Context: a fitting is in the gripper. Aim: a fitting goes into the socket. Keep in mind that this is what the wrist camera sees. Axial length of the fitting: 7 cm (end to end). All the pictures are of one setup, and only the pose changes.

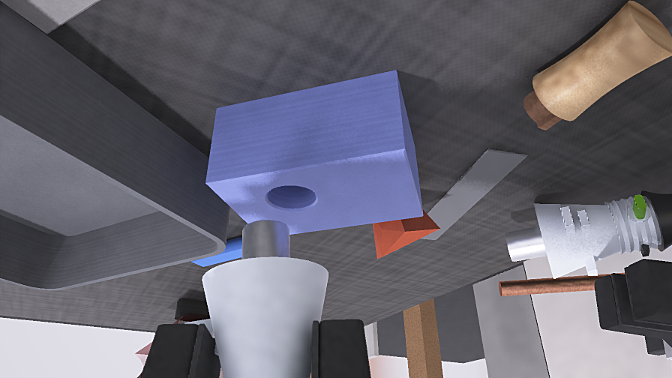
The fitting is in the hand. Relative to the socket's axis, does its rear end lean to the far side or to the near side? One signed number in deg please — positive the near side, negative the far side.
-1
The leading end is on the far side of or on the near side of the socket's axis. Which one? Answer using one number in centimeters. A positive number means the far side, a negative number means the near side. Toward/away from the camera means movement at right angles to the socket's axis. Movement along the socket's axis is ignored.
-0.37
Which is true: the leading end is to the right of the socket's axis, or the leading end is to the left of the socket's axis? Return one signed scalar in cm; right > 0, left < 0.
-0.66
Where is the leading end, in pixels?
(265, 229)
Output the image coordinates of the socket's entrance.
(291, 198)
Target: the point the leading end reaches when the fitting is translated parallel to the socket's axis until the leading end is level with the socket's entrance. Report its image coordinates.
(268, 191)

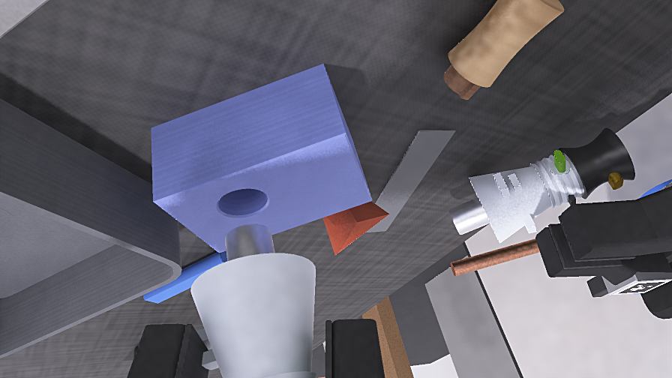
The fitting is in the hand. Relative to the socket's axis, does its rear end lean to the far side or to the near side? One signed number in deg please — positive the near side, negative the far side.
0
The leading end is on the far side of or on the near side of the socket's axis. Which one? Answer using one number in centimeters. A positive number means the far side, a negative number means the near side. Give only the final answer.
-0.29
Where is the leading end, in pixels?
(248, 235)
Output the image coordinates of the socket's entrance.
(243, 203)
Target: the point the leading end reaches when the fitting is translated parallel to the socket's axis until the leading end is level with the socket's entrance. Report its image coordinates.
(242, 198)

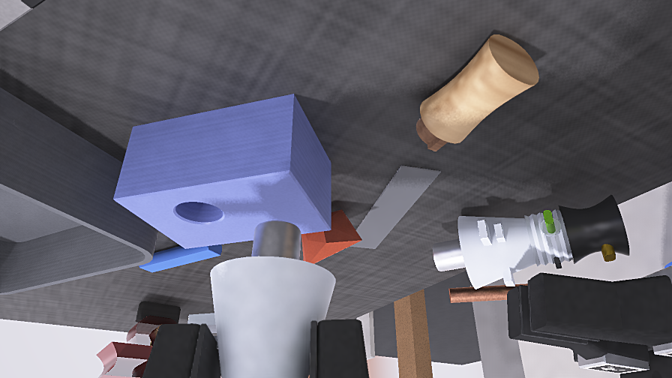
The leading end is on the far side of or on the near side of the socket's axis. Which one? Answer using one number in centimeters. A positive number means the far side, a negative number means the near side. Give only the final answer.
-1.84
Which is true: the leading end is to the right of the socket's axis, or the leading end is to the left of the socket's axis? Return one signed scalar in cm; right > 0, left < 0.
2.23
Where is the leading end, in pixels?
(278, 230)
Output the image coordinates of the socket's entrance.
(199, 213)
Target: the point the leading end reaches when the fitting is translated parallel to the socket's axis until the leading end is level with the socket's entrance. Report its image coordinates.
(280, 192)

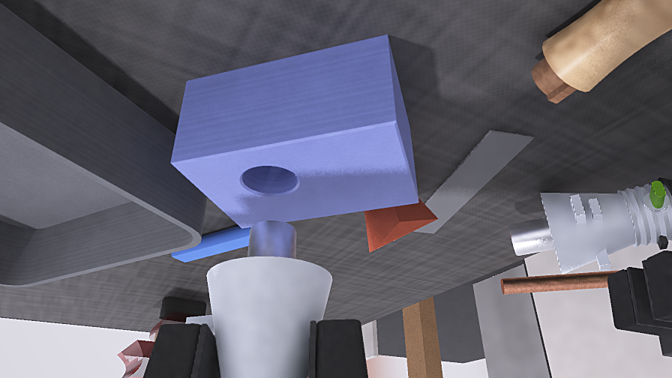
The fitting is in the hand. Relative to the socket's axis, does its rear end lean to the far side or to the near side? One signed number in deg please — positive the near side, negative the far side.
0
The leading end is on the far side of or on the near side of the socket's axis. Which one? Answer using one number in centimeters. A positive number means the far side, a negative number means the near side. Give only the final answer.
1.15
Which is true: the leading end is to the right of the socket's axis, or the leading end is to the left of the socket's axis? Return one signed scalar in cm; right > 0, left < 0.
0.17
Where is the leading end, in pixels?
(273, 230)
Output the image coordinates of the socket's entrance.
(269, 182)
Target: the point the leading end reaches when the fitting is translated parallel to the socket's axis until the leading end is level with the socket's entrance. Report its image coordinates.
(275, 203)

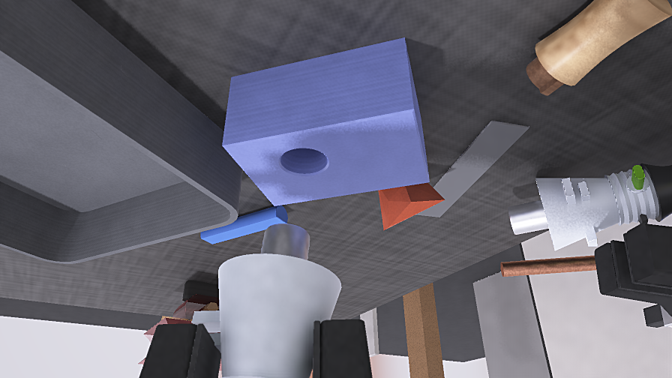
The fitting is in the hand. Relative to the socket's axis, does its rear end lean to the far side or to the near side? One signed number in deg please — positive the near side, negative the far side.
4
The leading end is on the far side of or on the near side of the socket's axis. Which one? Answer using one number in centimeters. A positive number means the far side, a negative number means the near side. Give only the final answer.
-0.07
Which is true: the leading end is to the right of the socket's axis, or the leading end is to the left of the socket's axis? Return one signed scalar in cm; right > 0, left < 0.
-0.40
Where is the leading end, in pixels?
(287, 234)
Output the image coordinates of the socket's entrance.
(303, 162)
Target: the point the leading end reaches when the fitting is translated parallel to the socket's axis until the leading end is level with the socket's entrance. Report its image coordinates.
(290, 161)

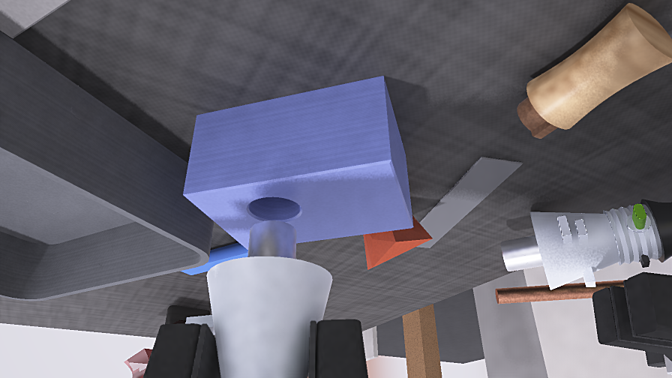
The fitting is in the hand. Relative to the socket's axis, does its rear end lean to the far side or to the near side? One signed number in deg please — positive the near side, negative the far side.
0
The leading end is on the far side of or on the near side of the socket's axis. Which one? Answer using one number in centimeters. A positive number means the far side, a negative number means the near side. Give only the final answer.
0.00
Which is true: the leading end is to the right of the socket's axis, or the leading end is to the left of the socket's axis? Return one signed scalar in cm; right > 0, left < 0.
0.00
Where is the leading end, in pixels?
(273, 230)
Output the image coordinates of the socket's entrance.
(274, 210)
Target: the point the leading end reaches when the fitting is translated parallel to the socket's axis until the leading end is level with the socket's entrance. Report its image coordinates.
(274, 210)

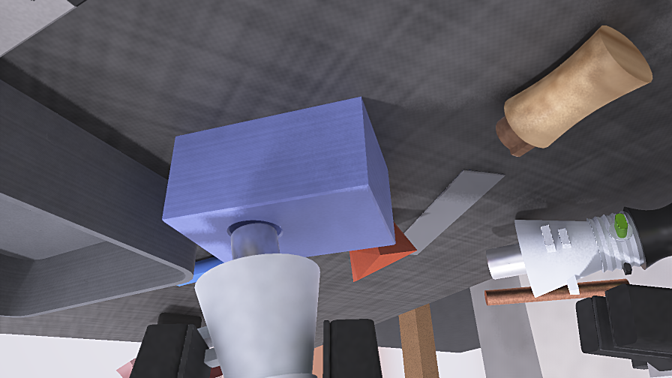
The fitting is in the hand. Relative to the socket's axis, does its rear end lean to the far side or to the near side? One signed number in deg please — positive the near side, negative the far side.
5
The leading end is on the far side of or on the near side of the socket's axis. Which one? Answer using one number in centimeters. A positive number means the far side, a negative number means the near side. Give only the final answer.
-0.16
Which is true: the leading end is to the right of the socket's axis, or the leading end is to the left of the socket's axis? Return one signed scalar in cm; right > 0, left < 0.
-0.04
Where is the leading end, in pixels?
(253, 234)
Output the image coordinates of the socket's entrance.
(255, 232)
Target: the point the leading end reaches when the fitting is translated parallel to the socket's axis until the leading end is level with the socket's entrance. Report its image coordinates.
(254, 229)

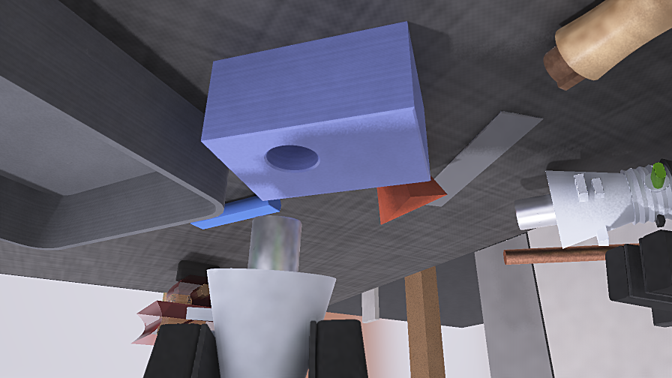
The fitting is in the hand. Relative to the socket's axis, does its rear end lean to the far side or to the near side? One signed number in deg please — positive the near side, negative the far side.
-11
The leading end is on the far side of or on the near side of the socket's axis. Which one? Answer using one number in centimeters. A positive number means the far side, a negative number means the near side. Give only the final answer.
-0.05
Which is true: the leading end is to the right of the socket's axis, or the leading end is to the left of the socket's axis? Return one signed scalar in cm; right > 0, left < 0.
-0.29
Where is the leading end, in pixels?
(277, 220)
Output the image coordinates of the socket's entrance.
(292, 159)
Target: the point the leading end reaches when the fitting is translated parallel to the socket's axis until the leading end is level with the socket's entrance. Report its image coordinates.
(281, 158)
